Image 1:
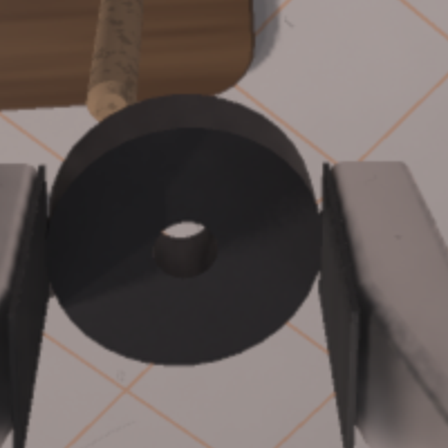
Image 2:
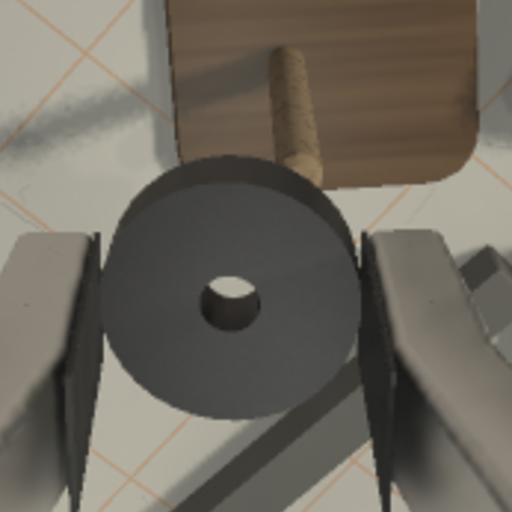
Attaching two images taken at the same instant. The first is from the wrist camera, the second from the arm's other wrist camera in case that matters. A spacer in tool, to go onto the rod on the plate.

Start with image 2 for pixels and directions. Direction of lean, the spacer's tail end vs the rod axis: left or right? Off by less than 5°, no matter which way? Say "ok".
ok

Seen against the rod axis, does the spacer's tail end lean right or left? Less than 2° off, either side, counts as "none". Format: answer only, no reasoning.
Left
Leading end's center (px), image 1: [181, 210]
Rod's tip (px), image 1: [111, 107]
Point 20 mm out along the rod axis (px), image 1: [101, 196]
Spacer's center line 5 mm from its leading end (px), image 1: [184, 237]
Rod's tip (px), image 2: [300, 179]
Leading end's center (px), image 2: [233, 270]
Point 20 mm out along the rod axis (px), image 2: [308, 251]
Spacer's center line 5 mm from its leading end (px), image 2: [231, 293]
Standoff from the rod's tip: 23.6 mm
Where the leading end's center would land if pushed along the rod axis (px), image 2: [233, 182]
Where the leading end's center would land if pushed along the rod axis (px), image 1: [182, 104]
